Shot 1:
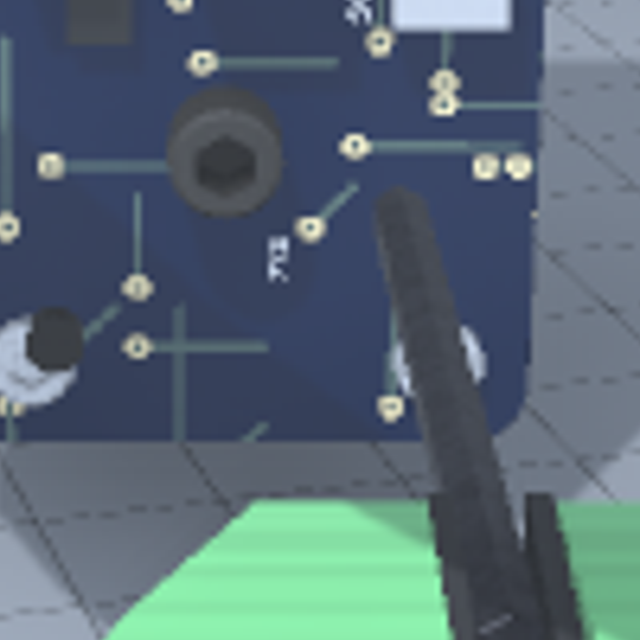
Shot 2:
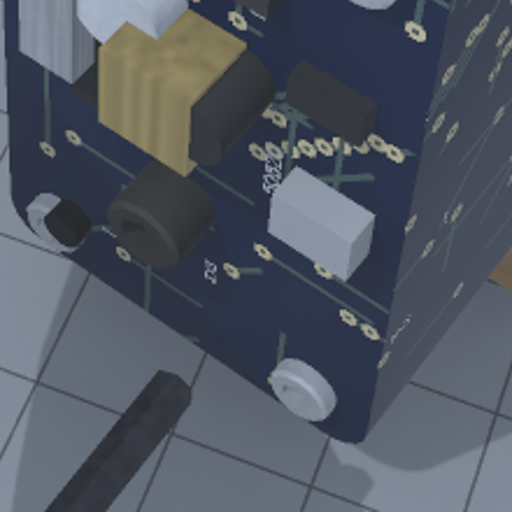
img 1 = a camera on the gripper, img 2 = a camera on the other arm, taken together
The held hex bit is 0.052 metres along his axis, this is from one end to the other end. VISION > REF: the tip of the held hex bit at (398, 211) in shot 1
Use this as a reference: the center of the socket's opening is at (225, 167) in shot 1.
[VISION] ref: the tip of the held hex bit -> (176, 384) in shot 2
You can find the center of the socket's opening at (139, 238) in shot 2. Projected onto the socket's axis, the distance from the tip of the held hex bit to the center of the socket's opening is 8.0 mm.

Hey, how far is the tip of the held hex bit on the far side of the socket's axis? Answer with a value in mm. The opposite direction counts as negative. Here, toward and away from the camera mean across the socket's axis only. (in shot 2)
-3.3
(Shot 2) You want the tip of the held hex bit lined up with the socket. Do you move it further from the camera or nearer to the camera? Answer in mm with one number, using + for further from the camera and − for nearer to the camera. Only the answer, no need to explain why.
+3.3
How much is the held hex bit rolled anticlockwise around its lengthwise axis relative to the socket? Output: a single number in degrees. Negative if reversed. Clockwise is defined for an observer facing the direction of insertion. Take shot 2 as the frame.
+1
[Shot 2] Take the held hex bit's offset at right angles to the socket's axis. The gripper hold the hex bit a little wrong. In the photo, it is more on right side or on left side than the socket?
Right side
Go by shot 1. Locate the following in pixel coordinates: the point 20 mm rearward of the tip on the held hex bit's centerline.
(434, 350)
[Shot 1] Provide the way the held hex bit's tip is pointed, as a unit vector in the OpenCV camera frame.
[-0.02, -0.37, 0.93]
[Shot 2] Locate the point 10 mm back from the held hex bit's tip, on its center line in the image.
(90, 492)
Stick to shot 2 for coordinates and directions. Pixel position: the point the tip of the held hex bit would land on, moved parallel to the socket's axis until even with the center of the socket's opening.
(243, 305)
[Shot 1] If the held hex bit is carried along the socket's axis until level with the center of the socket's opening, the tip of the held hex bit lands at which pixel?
(389, 163)
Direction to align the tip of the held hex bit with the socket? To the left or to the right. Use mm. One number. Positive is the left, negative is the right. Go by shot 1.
+9.3
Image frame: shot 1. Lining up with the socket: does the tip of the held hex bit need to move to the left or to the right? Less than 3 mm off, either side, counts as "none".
left
